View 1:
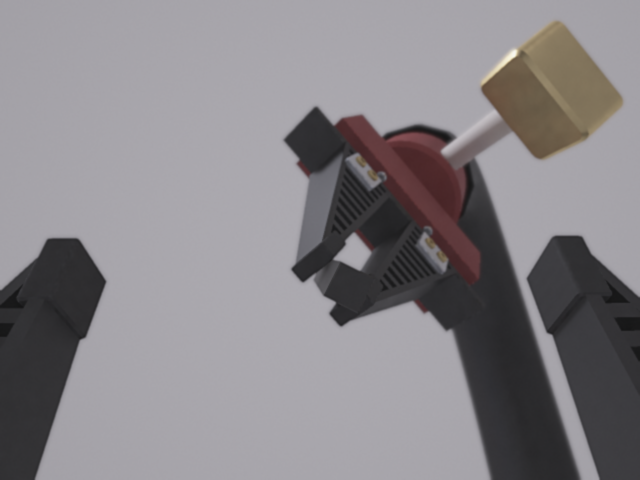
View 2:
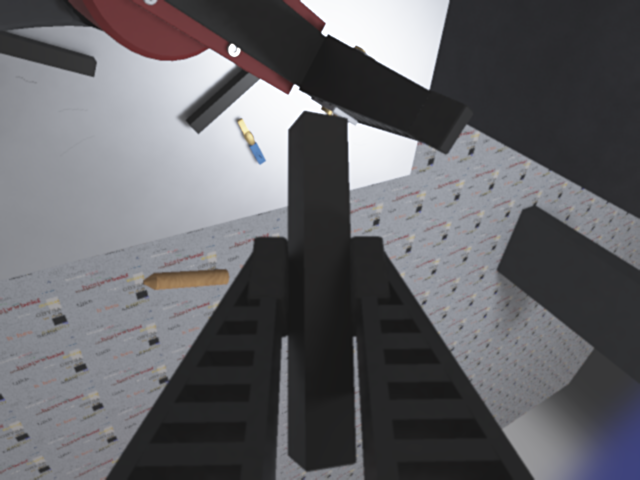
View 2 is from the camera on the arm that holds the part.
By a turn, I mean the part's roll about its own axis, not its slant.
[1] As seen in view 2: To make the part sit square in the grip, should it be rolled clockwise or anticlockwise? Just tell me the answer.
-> Anticlockwise

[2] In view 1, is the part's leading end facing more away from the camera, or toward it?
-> Toward

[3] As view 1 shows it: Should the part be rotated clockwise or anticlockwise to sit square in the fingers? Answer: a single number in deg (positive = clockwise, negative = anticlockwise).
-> 23

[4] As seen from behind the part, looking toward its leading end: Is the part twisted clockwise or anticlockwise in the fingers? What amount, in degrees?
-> Clockwise, 23°
